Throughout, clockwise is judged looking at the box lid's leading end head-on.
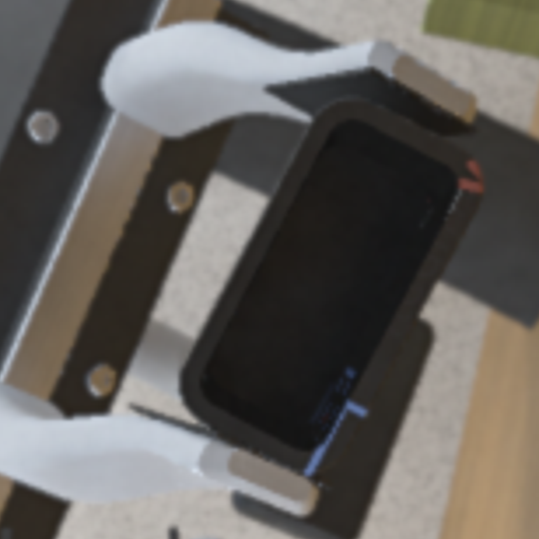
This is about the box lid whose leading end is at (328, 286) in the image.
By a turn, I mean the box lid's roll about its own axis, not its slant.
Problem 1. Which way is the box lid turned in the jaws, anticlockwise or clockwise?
Clockwise
